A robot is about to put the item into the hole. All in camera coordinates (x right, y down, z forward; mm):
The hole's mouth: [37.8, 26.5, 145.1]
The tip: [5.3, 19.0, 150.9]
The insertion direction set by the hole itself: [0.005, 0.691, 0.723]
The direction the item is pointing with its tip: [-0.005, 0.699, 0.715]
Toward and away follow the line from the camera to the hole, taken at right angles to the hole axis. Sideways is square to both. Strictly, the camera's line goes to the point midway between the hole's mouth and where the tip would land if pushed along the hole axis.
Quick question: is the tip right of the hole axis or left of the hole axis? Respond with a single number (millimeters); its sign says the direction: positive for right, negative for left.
-33.8
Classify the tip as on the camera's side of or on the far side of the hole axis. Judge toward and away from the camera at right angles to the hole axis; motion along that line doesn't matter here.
Far side
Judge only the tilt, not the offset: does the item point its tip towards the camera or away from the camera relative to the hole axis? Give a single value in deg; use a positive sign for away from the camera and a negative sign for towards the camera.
-0.8
